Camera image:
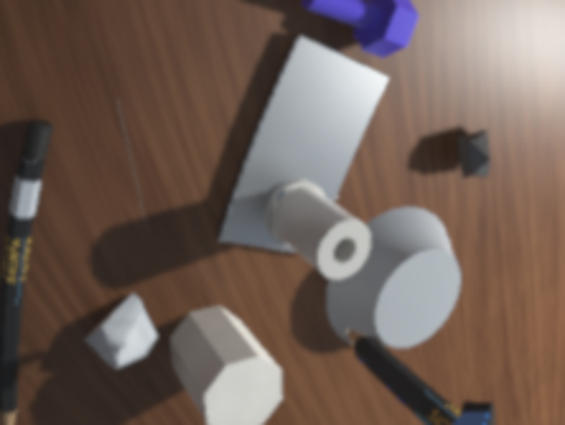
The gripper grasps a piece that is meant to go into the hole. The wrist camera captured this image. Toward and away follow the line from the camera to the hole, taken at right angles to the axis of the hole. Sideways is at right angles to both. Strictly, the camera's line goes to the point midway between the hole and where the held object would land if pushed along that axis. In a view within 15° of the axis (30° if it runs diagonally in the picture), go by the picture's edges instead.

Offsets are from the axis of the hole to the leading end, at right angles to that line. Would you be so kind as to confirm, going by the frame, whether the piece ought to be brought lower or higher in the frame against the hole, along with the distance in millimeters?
Higher, 21 mm
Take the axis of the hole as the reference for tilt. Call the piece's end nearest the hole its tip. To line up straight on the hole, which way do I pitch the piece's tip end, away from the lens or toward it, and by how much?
Toward the lens, 16°
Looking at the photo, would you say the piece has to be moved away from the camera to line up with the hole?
No
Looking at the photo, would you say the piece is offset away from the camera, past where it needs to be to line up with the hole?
Yes
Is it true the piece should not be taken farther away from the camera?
Yes
